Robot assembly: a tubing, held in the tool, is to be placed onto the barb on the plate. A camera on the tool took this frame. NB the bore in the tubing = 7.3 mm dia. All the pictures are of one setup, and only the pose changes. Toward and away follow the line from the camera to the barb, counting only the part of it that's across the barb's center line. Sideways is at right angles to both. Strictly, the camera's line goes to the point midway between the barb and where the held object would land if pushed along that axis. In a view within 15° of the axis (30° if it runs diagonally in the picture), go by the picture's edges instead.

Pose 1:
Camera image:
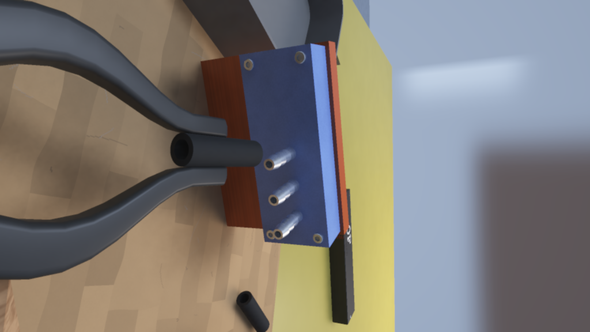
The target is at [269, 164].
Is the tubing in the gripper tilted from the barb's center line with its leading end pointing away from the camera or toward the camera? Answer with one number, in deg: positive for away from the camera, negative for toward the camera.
-2
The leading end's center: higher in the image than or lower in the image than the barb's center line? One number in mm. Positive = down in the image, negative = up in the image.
-7.5
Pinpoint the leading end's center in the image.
[252, 153]
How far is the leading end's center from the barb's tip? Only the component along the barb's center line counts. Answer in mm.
5.0 mm

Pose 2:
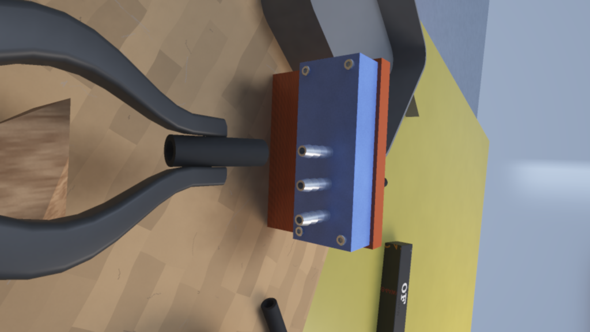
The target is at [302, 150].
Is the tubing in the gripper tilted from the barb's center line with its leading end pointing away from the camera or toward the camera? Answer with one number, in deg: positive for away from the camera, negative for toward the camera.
-12
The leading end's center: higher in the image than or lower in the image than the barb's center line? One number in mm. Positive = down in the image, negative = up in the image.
1.8
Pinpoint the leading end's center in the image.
[261, 152]
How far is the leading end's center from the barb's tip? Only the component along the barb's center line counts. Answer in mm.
27.9 mm

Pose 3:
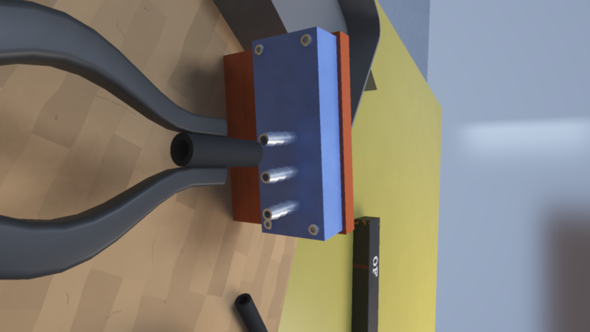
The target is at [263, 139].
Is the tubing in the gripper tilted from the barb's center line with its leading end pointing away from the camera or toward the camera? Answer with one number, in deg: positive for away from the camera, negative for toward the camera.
1
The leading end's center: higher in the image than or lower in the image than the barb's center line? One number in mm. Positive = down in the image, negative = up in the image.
5.9
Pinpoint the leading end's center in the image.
[252, 153]
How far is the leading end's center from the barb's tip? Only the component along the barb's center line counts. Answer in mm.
5.0 mm

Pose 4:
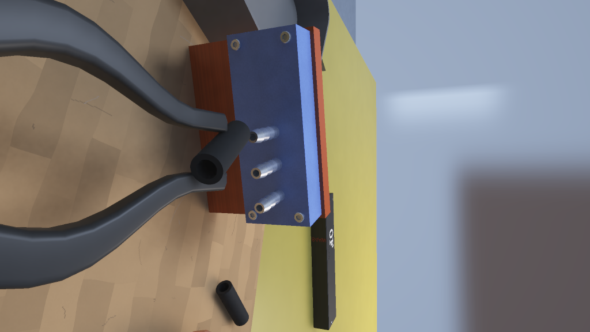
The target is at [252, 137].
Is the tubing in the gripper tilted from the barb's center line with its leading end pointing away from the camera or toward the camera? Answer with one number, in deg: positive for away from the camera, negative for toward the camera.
10
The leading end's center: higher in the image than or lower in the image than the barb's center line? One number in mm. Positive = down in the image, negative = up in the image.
-3.4
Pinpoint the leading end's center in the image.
[237, 132]
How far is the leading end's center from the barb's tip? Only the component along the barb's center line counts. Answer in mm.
7.3 mm
